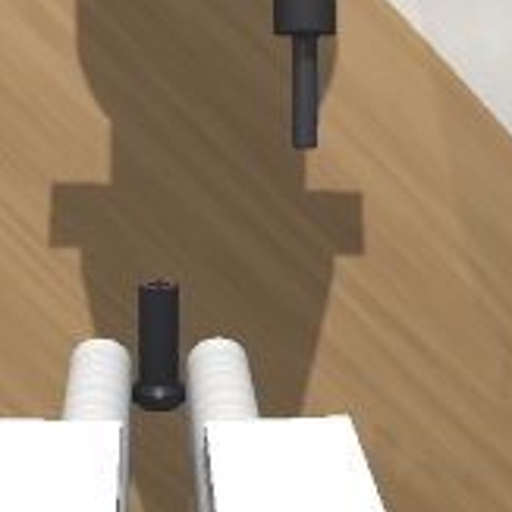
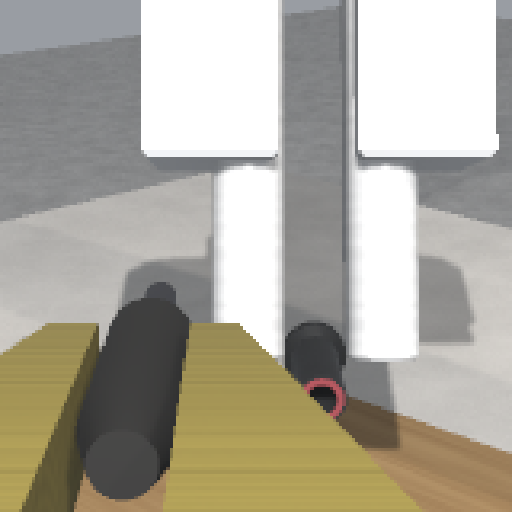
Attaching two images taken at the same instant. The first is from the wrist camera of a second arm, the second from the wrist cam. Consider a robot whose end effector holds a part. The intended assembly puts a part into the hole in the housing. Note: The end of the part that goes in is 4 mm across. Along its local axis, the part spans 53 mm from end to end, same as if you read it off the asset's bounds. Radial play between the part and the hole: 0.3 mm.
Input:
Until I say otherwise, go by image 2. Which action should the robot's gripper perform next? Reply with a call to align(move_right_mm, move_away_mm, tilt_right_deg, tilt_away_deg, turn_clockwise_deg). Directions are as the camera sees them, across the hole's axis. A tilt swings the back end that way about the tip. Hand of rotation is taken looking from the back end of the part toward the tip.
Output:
align(21.8, 23.6, 0, 0, 0)
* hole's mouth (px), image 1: [159, 284]
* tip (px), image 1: [305, 149]
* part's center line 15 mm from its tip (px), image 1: [305, 53]
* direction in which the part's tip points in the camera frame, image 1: [0.00, 1.00, 0.06]
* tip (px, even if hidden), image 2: [161, 295]
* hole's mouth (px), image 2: [322, 399]
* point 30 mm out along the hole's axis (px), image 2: [337, 483]
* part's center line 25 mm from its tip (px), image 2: [146, 359]
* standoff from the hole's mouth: 25.9 mm
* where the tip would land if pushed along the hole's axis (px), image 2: [172, 247]
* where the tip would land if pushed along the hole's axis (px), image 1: [301, 313]
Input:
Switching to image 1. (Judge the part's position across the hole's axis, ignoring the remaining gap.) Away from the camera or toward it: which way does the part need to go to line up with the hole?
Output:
away
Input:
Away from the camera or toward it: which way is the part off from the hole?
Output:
toward
